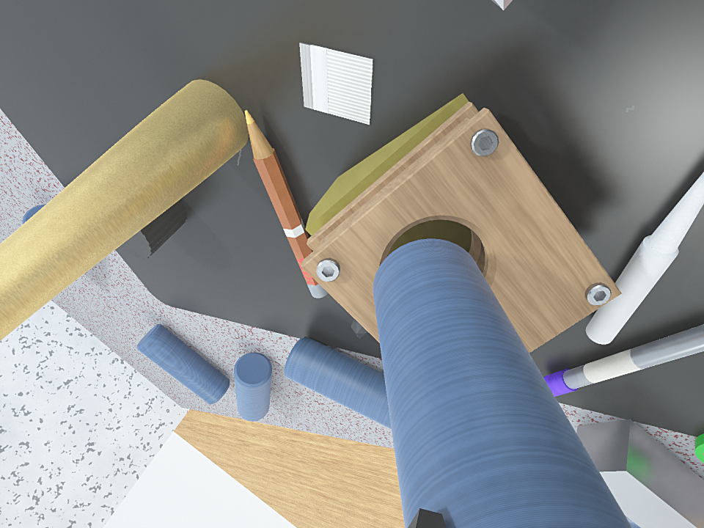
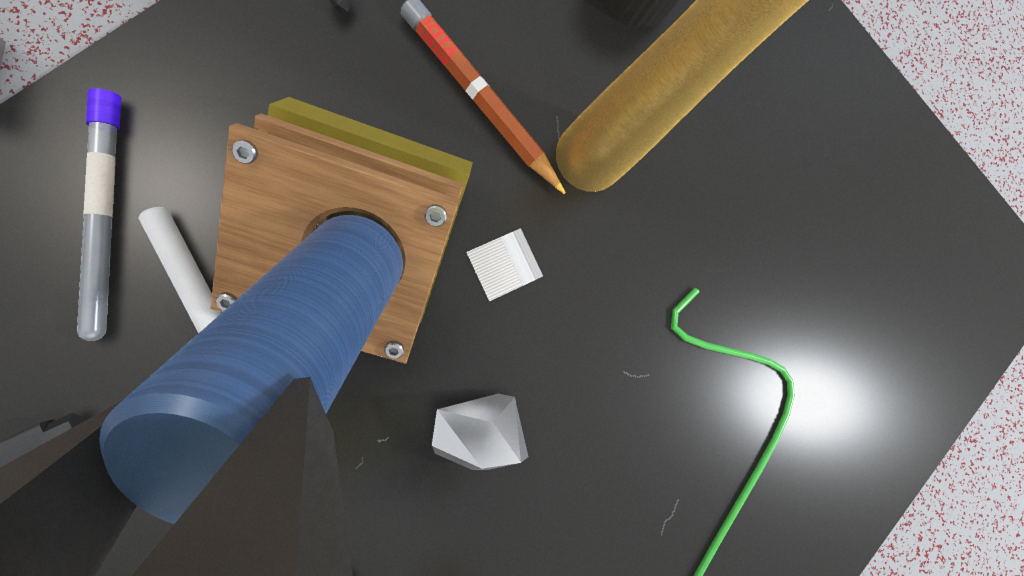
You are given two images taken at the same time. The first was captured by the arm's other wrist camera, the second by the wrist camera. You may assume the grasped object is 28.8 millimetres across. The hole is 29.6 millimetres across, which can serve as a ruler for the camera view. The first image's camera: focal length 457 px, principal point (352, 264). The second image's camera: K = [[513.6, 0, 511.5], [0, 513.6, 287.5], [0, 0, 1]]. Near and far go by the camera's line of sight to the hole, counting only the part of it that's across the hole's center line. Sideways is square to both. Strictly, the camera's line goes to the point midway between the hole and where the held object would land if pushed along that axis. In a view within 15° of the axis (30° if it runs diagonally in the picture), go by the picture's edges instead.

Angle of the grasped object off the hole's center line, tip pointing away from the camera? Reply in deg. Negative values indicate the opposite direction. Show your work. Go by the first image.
Tip at (425, 283)
50 mm back along its center line: (474, 426)
If it were straight, that would be at (467, 416)
The difference has a component of 12.4 px further from the camera
At about 4.4 px/mm, that's 12.4 / 4.4 = 2.8 mm
Its tail end leans asin(2.8 / 50) = 3° that way, so its tip points nearer to the camera
=> -3

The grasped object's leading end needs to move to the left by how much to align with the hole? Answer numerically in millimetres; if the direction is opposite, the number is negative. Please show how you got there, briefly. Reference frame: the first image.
Tip at (425, 283), hole at (437, 271)
Gap along the axis ≈ 6.7 mm
Pushed straight in, it lands at (421, 273)
Its miss has a component of 15.6 px to the left
Scale that way ≈ 3.56 px/mm
Offset = 15.6 / 3.56 = 4.4 mm
=> -4.4

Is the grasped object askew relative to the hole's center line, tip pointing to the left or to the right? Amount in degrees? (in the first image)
Left, 1°

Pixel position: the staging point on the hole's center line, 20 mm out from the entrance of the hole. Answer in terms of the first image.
(451, 306)

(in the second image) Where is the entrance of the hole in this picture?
(353, 256)

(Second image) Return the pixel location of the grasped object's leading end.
(358, 257)

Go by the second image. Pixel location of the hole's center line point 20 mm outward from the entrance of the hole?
(335, 285)

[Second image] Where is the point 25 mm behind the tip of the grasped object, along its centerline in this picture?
(328, 294)

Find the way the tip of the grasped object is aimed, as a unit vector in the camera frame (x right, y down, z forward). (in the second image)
[0.04, -0.44, 0.90]

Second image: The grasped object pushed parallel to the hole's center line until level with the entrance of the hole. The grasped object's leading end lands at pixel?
(363, 248)

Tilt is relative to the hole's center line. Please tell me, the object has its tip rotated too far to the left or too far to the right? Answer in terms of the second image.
Too far to the right.

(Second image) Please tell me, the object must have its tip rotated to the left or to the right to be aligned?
To the left.
